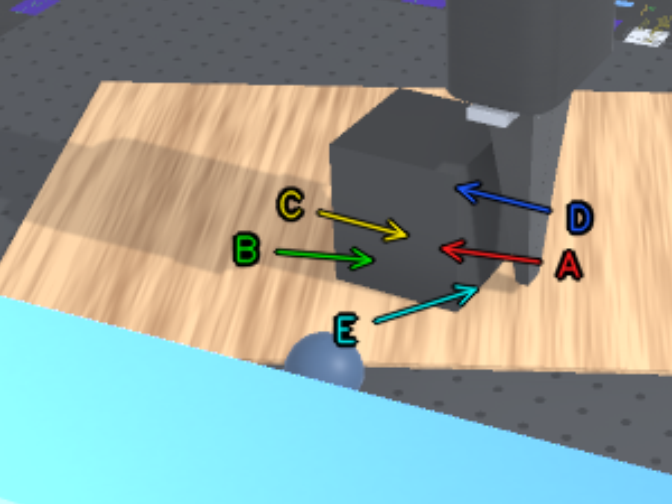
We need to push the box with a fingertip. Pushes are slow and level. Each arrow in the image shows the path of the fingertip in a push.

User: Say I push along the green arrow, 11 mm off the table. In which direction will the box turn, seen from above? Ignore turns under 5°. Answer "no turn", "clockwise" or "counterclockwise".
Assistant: counterclockwise
